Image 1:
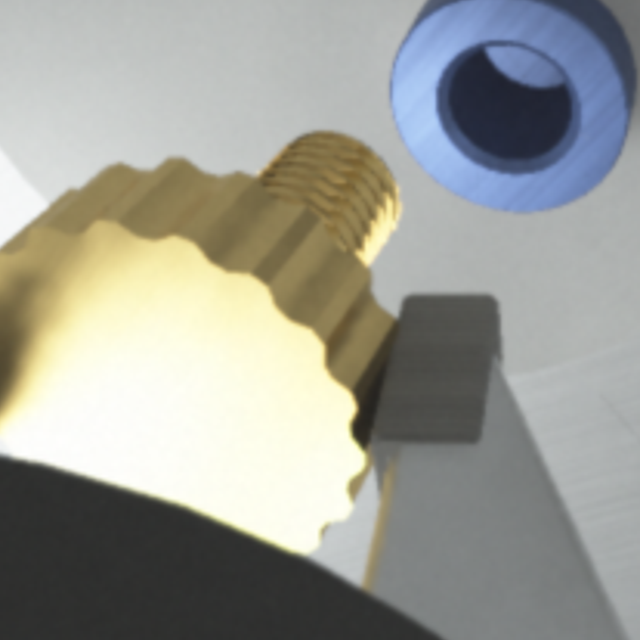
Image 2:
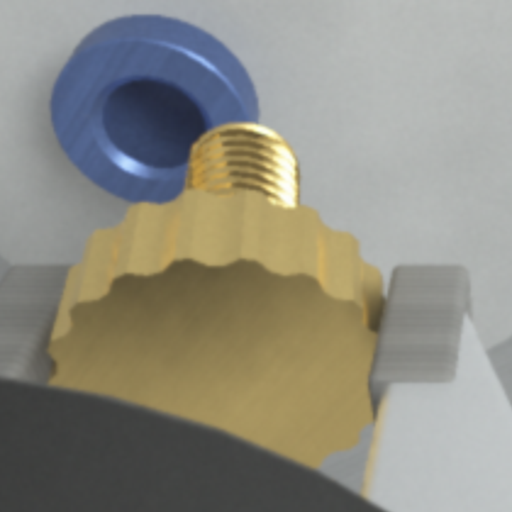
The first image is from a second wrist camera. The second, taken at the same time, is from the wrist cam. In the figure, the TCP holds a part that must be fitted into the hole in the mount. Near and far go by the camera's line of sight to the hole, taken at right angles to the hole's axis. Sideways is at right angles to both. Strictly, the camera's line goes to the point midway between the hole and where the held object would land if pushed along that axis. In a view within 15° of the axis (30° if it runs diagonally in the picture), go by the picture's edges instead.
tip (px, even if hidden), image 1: (338, 189)
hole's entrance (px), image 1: (508, 110)
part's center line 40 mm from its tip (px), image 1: (183, 381)
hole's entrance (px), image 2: (153, 129)
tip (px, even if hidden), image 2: (245, 165)
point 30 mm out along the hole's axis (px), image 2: (109, 232)
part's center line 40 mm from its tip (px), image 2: (230, 355)
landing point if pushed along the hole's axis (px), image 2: (259, 110)
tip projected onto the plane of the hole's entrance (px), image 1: (376, 118)

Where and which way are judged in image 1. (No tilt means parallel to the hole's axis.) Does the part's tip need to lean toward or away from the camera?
It needs to lean toward the camera.

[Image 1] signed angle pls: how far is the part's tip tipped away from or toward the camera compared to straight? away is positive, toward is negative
+2.3°

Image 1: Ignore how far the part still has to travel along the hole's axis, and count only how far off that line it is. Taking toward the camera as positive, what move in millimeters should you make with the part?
9.9 mm

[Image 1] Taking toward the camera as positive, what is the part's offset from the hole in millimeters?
-9.9 mm

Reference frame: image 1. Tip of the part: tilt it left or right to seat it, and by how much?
Left by 5.6°

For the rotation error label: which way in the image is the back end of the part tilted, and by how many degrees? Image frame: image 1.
Left, 5.6°

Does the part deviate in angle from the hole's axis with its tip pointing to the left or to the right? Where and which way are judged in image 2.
left

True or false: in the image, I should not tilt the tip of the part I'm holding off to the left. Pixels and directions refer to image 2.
True

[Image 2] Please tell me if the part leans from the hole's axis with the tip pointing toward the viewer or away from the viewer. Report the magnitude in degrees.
toward, 2.2°
